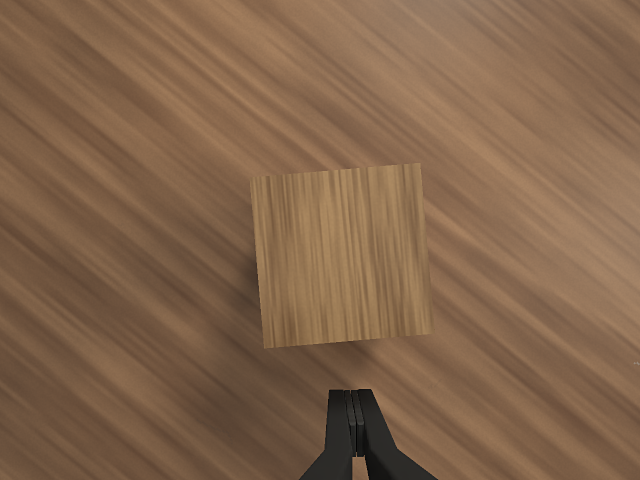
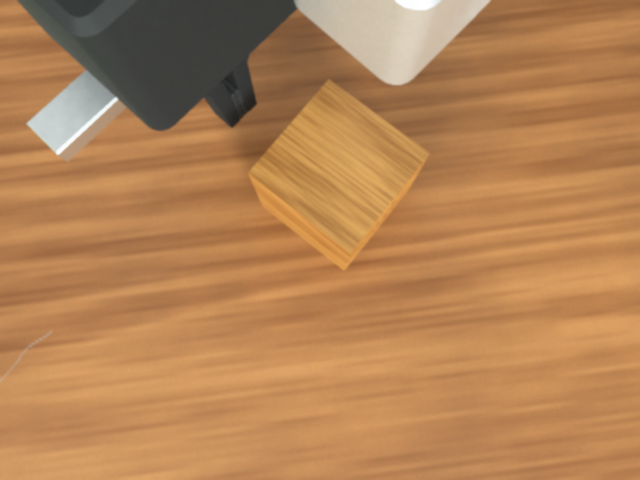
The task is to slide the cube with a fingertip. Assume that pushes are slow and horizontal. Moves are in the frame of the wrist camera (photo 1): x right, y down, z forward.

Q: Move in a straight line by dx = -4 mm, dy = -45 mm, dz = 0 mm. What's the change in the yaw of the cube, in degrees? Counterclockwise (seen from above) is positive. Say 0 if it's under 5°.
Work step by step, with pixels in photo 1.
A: The push goes from [350, 403] to [338, 270].
In photo 1, it goes mostly up.
The center of mass is at [337, 252].
The push's line passes through the center of mass.
Pushing up, through the center of mass, slides it with almost no turn.
Answer: 0
